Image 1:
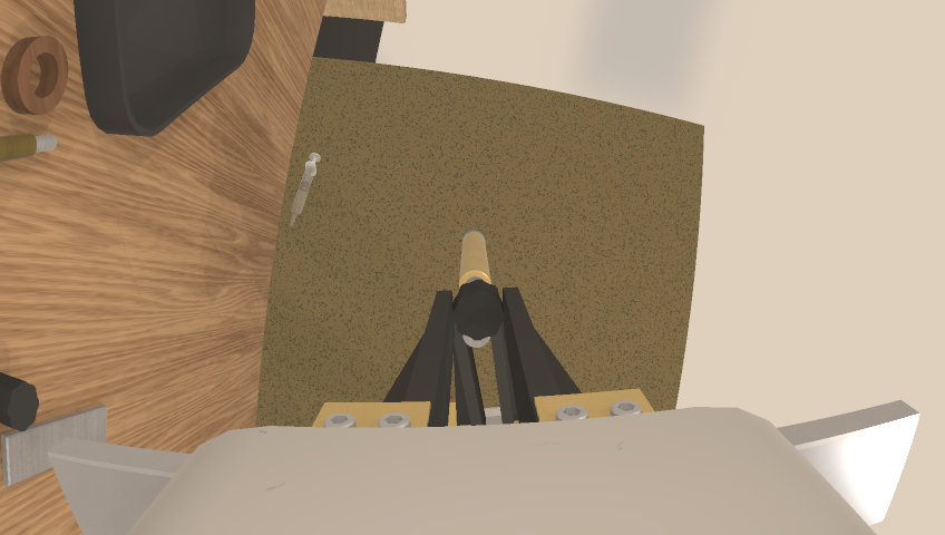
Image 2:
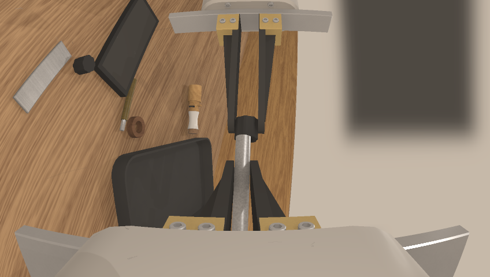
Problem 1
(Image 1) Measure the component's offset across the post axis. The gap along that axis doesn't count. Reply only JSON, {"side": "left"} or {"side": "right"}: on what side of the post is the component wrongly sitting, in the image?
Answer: {"side": "right"}

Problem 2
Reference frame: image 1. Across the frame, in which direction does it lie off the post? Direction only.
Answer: right

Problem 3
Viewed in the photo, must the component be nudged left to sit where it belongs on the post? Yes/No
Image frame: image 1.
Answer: Yes

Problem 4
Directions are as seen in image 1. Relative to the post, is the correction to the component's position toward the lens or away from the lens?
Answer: Away from the lens

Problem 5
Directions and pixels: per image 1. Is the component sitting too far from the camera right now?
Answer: No
